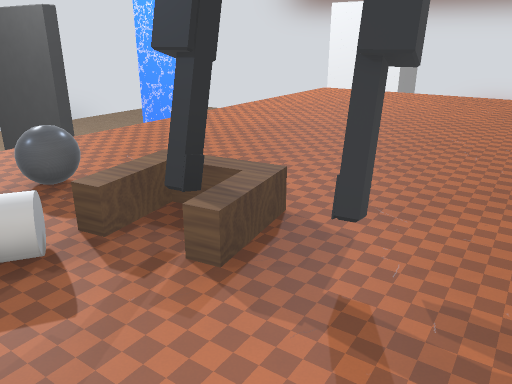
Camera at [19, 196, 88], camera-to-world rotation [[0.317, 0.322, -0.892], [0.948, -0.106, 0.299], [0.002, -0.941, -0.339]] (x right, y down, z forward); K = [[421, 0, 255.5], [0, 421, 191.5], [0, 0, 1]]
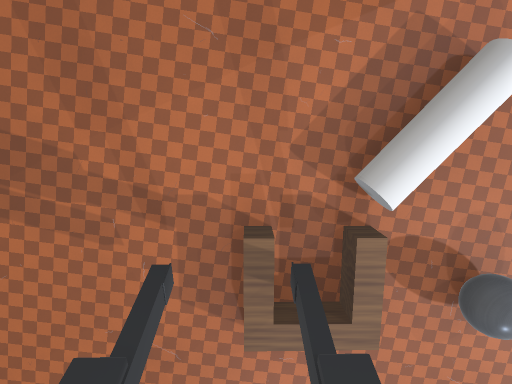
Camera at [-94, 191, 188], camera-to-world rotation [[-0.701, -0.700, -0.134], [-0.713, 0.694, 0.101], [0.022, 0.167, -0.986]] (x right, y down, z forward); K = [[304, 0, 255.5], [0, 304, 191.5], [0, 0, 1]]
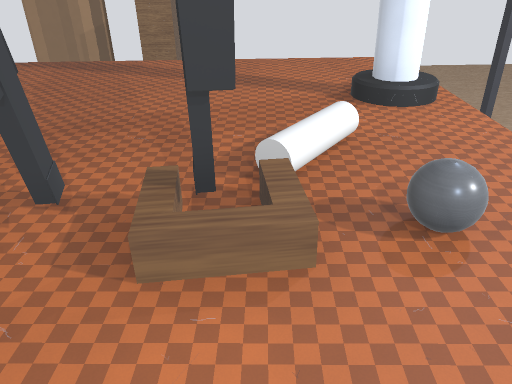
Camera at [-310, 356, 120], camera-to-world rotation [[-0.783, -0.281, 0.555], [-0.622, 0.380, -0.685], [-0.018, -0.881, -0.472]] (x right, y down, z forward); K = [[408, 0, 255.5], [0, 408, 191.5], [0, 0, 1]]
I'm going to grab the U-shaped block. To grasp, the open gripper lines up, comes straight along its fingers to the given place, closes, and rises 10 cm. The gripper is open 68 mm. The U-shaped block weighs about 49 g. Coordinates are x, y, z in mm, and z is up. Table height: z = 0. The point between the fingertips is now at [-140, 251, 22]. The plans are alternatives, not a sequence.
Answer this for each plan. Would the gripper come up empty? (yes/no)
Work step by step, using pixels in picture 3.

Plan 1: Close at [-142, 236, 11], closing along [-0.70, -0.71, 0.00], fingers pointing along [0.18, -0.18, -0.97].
Open fingertips: [94, 203] and [218, 194]
Their height above the table: 11 mm
Way in: clear.
The fingers overlap it by 16 mm from their tips.
Width at the pads: 17 mm
Once gripped, the pads press on it head-on.
Weight: about 49 g
Center of mass: [223, 218]
The pads can hold that.
Answer: no

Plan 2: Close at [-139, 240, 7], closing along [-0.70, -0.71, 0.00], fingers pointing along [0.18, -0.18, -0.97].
Open fingertips: [85, 211] and [209, 201]
Their height above the table: 7 mm
Way in: clear.
The fingers overlap it by 21 mm from their tips.
Width at the pads: 18 mm
Once gripped, the pads press on it head-on.
Weight: about 49 g
Center of mass: [223, 218]
The pads can hold that.
Answer: no

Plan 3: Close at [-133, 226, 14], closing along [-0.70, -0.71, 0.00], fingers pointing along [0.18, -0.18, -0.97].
Open fingertips: [100, 186] and [218, 178]
Their height above the table: 14 mm
Way in: clear.
The fingers overlap it by 14 mm from their tips.
Width at the pads: 16 mm
Once gripped, the pads press on it head-on.
Weight: about 49 g
Center of mass: [223, 218]
The pads can hold that.
Answer: no

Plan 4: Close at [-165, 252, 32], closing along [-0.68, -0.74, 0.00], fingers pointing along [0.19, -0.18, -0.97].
Open fingertips: [82, 193] and [228, 181]
Their height above the table: 32 mm
Way in: clear.
Between the pads: nothing. They close 5 mm short of it.
Answer: yes

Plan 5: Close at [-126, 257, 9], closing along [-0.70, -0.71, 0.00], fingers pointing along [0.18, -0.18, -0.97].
Open fingertips: [43, 213] and [171, 203]
Their height above the table: 9 mm
Way in: a finger hits the U-shaped block at [167, 188].
Answer: yes
